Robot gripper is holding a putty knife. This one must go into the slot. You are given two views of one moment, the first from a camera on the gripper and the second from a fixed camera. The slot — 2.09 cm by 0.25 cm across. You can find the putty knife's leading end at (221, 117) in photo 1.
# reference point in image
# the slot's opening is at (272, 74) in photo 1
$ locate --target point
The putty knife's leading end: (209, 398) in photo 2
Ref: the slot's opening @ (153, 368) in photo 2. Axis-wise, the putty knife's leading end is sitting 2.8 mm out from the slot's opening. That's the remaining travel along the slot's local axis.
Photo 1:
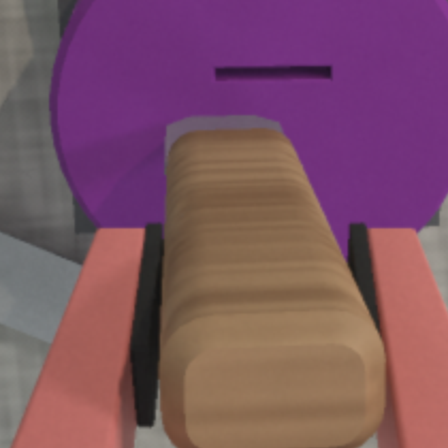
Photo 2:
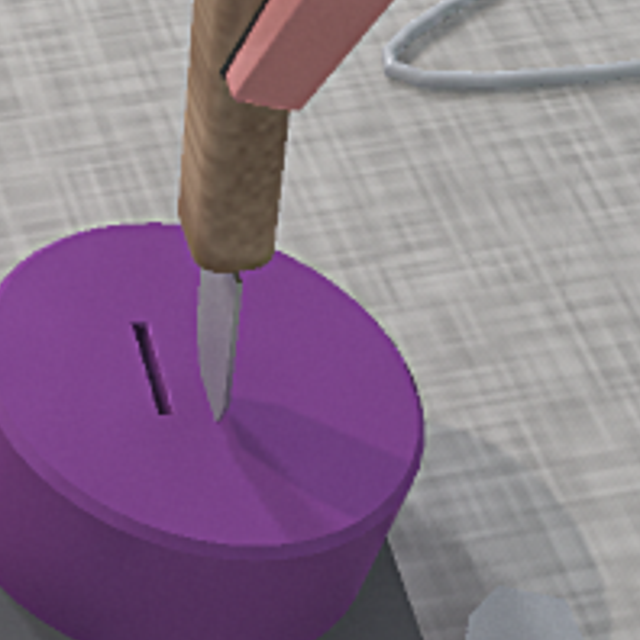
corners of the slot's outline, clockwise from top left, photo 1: (214, 68), (330, 66), (330, 79), (215, 81)
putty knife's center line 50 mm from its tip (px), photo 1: (236, 196)
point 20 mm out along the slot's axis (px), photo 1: (279, 118)
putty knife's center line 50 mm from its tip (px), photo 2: (230, 175)

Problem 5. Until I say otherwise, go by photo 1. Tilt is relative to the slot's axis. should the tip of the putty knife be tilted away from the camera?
no

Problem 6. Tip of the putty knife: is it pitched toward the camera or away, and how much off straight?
Away, 11.1°
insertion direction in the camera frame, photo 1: [-0.04, -0.37, 0.93]

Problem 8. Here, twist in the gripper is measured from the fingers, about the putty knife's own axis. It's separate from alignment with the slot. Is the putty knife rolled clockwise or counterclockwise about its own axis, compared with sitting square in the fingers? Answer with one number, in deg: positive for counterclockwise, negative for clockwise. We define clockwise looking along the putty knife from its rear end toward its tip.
0.8
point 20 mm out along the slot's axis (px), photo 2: (183, 285)
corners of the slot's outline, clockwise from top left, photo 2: (133, 323), (147, 324), (173, 413), (159, 413)

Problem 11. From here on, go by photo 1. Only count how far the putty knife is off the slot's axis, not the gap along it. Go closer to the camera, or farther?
Closer.

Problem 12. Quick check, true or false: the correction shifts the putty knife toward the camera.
True

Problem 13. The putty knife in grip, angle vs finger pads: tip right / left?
left

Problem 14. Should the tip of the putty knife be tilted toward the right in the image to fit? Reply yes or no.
yes

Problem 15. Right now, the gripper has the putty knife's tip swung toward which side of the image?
Left
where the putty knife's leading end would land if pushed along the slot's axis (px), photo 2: (205, 409)
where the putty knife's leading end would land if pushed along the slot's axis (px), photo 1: (221, 111)

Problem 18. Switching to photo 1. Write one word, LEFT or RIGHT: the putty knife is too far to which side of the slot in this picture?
LEFT

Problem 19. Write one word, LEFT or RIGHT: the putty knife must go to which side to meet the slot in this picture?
RIGHT

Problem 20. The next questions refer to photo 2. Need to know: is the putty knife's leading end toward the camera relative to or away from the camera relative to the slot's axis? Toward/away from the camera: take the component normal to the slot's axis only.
toward

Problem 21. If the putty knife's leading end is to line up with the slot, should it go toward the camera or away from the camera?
away
